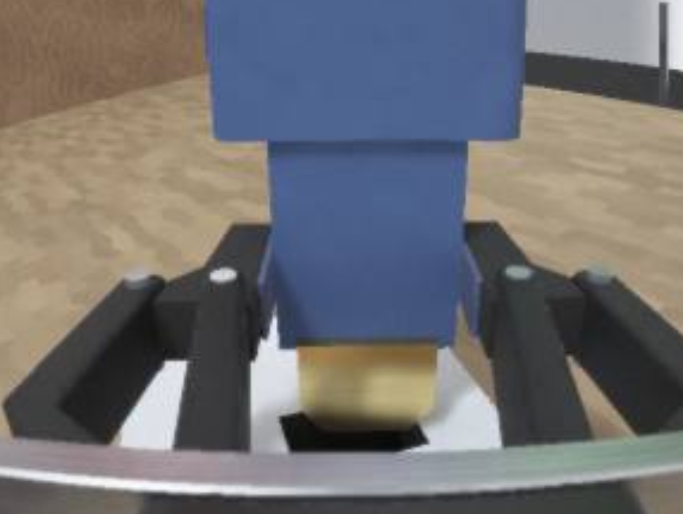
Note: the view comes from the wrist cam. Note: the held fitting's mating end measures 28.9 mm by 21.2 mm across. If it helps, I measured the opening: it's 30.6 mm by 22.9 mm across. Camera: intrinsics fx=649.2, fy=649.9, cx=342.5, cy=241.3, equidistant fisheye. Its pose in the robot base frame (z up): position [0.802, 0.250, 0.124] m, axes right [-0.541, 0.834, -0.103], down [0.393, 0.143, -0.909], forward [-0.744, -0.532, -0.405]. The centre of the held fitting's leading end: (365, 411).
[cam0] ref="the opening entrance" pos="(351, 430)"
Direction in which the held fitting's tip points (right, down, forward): [0.01, 0.92, 0.39]

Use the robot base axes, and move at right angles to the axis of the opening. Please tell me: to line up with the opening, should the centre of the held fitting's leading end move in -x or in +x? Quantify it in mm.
+x, 5.7 mm

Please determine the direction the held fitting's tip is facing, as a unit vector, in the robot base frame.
[0.07, -0.07, -1.00]

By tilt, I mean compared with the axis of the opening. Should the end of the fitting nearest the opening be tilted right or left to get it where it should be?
right

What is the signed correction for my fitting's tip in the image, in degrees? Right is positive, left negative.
5°

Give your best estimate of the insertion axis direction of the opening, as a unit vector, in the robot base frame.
[0.00, 0.00, -1.00]

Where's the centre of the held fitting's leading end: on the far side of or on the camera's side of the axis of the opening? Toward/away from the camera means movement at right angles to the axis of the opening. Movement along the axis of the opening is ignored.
Far side

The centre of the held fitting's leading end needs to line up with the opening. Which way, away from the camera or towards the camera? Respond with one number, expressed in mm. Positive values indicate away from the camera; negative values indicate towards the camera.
-4.2
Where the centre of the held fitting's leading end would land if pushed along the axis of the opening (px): (365, 417)
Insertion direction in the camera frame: [0.10, 0.91, 0.40]

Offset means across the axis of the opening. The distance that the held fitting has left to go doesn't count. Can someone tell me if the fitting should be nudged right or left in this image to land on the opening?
It should be nudged left.
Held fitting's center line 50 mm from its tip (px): (366, 212)

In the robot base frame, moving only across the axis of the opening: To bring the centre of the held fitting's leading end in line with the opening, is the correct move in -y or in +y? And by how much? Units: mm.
-y, 0.5 mm
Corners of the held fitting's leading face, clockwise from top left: (324, 394), (404, 392), (409, 430), (322, 431)

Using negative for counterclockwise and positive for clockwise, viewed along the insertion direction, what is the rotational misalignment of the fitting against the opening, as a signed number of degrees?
+15°
